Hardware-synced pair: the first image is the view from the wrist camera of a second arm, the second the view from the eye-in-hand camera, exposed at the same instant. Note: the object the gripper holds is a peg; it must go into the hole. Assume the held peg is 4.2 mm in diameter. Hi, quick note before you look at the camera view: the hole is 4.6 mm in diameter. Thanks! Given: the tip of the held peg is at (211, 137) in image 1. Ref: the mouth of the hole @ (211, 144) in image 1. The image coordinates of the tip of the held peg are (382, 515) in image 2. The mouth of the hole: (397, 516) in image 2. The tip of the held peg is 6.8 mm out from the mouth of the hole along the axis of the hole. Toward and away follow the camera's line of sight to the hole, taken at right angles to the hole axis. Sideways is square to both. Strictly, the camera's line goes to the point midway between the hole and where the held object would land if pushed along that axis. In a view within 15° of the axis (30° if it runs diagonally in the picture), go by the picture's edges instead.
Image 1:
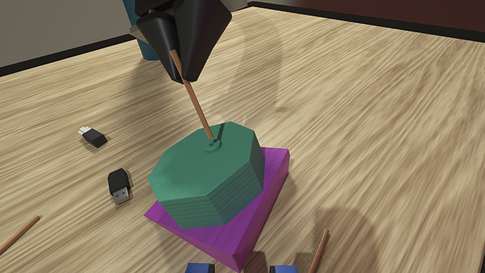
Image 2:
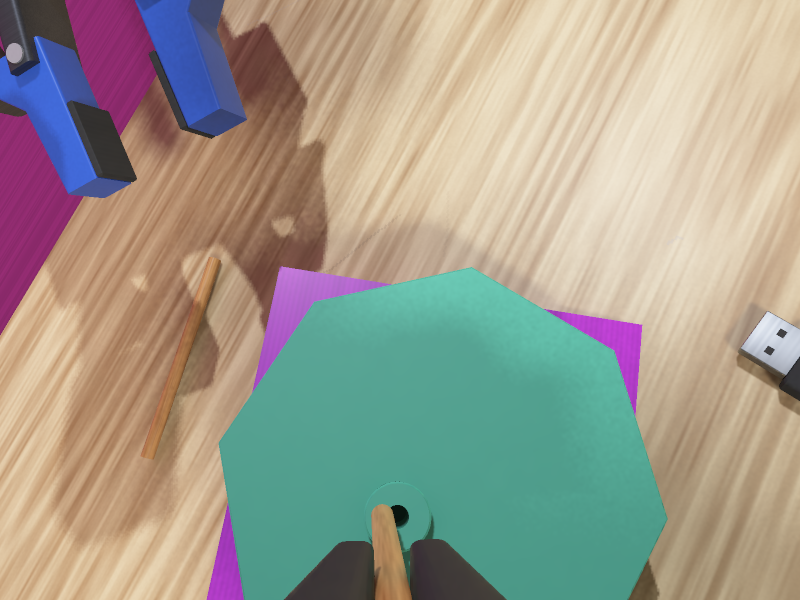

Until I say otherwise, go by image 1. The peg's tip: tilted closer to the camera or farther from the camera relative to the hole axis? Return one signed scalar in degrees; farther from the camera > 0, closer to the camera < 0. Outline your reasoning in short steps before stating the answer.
If it were straight, the peg would be seen about 62° from end-on
It's seen about 69° from end-on
Its tail end leans 69 - 62 = 7° farther from the camera, so its tip points closer to the camera
=> -7
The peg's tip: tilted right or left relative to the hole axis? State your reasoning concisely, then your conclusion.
Tip at (211, 137)
50 mm back along its center line: (183, 75)
If it were straight, that would be at (179, 78)
The difference has a component of 4.9 px right
At about 1.5 px/mm, that's 4.9 / 1.5 = 3.3 mm
Its tail end leans asin(3.3 / 50) = 4° that way, so its tip points left
=> Left
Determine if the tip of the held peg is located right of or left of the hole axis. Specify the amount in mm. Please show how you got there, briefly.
Tip at (211, 137), hole at (211, 144)
Gap along the axis ≈ 6.8 mm
Pushed straight in, it lands at (214, 144)
Its miss has a component of 2.3 px right
Scale that way ≈ 1.27 px/mm
Offset = 2.3 / 1.27 = 1.8 mm
=> 1.8 mm right
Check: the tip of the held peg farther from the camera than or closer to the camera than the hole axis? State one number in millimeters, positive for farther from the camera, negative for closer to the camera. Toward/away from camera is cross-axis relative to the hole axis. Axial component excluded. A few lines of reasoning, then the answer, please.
Tip at (211, 137), hole at (211, 144)
Gap along the axis ≈ 6.8 mm
Pushed straight in, it lands at (214, 144)
Its miss has a component of 1.5 px closer to the camera
Scale that way ≈ 0.62 px/mm
Offset = 1.5 / 0.62 = 2.4 mm
=> -2.4
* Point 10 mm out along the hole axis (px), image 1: (206, 134)
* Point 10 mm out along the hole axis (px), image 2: (397, 518)
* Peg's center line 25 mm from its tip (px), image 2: (386, 544)
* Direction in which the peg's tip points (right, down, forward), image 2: [-0.05, 0.13, 0.99]
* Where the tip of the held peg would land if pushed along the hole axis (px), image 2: (382, 514)
